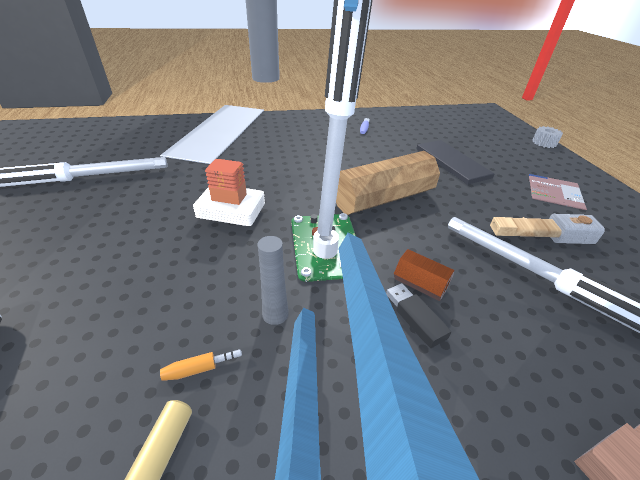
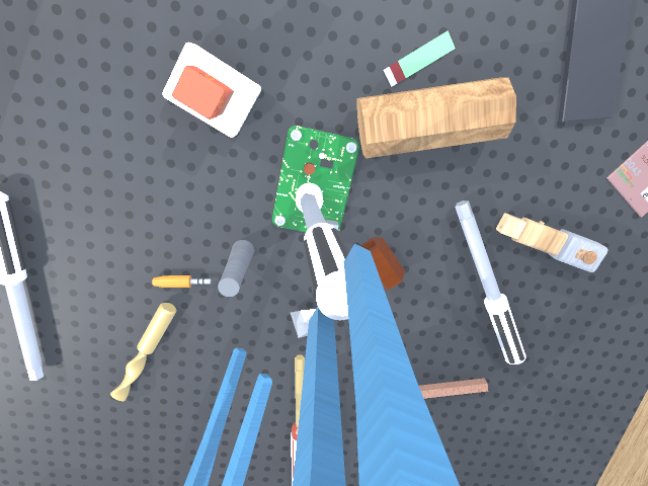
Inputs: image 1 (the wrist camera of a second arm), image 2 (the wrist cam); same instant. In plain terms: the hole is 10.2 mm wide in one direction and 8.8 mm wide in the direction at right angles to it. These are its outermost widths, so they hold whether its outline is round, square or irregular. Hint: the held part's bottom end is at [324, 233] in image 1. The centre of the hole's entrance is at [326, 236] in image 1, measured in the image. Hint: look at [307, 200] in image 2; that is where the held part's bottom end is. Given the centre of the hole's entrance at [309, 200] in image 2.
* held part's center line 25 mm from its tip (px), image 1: [328, 201]
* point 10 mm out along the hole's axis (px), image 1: [326, 224]
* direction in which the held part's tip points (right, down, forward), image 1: [-0.09, 0.80, 0.59]
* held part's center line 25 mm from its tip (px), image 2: [310, 209]
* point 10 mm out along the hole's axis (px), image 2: [309, 205]
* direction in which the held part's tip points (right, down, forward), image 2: [-0.13, -0.30, 0.94]
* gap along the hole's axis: 2 mm
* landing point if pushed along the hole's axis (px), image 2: [307, 199]
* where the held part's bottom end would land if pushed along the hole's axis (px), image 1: [324, 235]
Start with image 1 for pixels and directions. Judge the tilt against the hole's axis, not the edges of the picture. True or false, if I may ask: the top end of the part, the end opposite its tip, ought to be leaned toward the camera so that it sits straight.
True
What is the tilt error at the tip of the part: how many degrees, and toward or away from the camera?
5° toward the camera
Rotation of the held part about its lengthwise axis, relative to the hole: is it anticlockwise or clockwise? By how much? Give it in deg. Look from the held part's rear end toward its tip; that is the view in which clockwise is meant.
3° clockwise
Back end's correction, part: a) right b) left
b
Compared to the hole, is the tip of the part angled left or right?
Left.
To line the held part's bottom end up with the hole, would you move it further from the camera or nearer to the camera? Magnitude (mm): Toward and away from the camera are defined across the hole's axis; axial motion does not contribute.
1 mm nearer
